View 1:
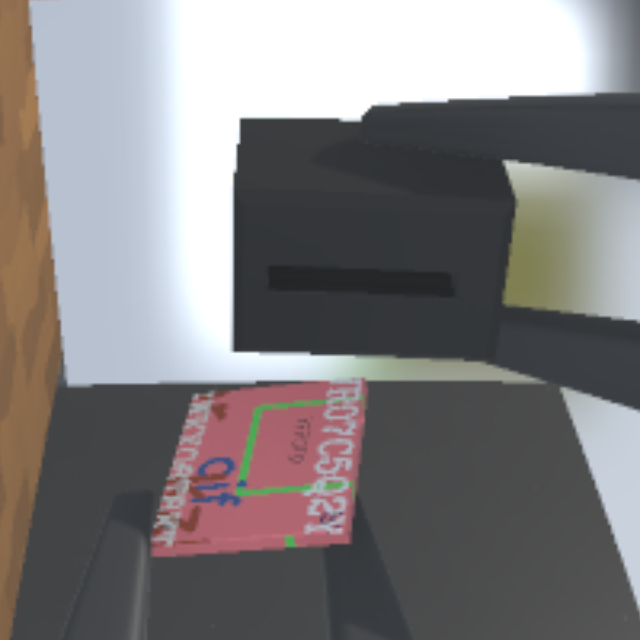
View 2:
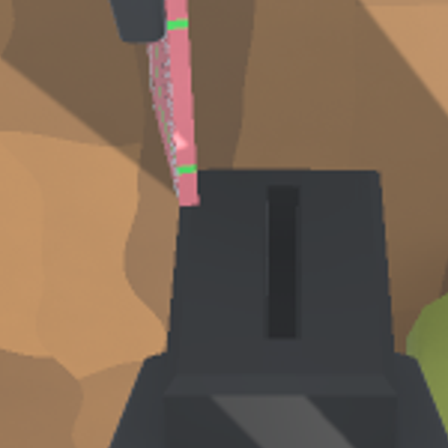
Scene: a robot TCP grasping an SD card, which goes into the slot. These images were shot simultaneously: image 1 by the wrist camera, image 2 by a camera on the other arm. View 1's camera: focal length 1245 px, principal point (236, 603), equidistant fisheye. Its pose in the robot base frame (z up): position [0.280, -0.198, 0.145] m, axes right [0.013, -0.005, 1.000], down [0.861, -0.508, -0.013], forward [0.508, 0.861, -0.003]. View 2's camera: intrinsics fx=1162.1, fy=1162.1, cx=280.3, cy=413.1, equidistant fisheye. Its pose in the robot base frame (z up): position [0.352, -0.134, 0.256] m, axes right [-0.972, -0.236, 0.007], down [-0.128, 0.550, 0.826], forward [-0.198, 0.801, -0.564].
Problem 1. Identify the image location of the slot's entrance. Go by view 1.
(362, 282)
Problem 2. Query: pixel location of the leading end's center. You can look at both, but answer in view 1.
(280, 391)
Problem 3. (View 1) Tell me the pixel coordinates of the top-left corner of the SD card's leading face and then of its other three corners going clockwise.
(194, 393), (365, 376), (367, 389), (197, 405)
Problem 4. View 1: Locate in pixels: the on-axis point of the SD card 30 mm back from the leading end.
(249, 533)
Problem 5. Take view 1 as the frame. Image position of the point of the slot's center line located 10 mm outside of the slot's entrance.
(365, 319)
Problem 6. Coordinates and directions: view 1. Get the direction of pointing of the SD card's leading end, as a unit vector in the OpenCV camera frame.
[0.15, -0.69, 0.71]
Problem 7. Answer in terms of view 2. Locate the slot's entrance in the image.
(282, 256)
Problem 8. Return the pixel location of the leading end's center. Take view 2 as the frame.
(173, 150)
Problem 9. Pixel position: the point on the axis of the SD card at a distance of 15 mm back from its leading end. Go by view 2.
(166, 42)
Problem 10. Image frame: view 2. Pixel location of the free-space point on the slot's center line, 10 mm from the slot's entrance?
(282, 194)
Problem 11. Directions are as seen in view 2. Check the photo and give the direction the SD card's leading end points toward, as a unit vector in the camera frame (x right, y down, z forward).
[0.00, 0.68, 0.73]
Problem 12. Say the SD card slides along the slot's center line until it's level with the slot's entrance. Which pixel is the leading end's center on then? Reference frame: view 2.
(177, 197)
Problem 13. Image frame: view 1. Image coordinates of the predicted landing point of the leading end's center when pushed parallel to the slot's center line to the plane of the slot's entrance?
(281, 360)
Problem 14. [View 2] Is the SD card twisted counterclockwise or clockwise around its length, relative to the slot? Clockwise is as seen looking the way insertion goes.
counterclockwise
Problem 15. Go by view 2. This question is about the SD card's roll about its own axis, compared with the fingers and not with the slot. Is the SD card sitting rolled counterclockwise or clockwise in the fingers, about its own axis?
counterclockwise
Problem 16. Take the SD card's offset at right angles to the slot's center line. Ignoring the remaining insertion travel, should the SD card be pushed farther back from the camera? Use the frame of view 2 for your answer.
No.
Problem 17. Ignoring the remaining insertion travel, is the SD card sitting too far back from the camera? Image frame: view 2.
Yes.
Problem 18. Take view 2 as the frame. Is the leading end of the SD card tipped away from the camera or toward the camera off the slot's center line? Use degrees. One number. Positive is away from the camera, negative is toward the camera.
-6
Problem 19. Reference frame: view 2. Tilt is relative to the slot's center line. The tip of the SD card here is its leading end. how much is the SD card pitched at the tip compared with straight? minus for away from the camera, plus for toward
+6°
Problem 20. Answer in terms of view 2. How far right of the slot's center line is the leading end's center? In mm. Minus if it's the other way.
-13
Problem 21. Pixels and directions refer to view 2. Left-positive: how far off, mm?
13 mm
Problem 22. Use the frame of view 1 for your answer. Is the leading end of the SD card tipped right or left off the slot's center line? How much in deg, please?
right, 6 degrees
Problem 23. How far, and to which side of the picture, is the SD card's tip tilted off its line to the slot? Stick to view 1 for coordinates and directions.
6° to the right
